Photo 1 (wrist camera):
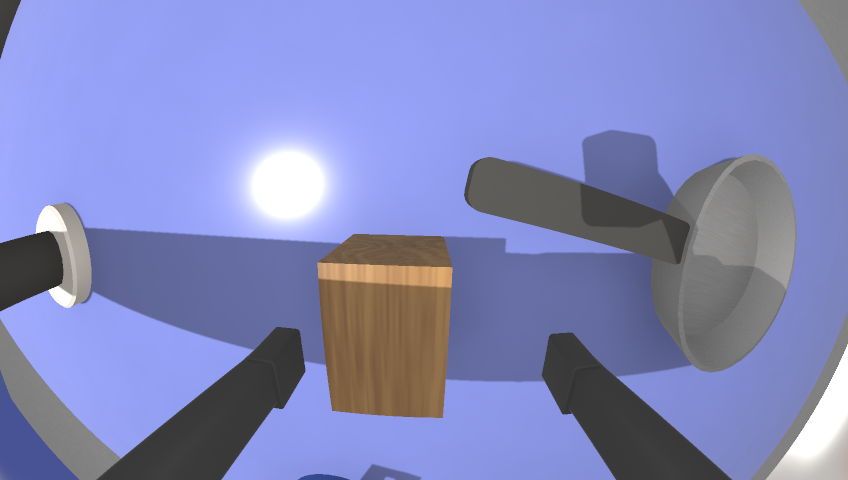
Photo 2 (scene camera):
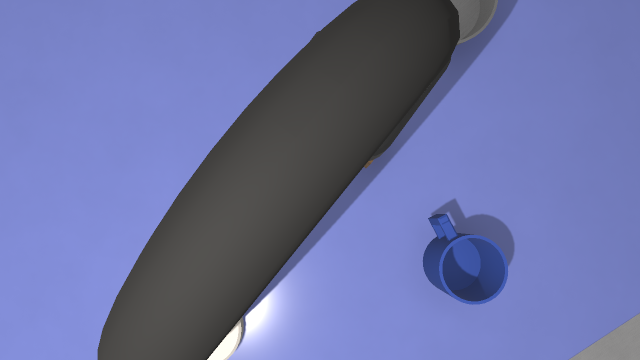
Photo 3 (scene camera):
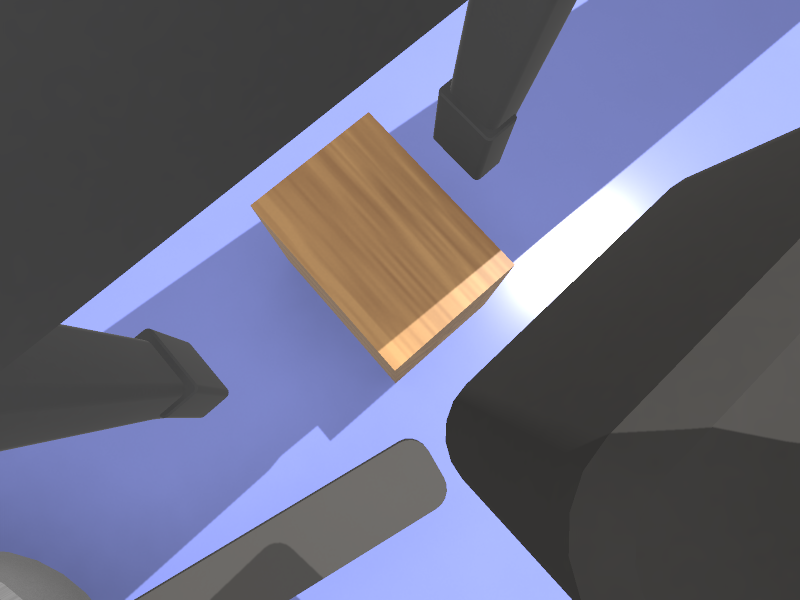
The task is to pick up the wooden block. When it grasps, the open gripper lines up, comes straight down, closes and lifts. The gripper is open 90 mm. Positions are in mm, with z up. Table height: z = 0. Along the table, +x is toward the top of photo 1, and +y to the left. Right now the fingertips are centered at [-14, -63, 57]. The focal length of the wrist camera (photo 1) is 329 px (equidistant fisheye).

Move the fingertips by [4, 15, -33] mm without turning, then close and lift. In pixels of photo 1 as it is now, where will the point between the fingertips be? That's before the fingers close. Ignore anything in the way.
[390, 312]

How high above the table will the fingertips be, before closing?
25 mm

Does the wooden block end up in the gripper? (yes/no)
yes

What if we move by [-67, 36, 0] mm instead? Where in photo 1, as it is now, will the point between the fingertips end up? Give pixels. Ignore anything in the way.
[347, 470]
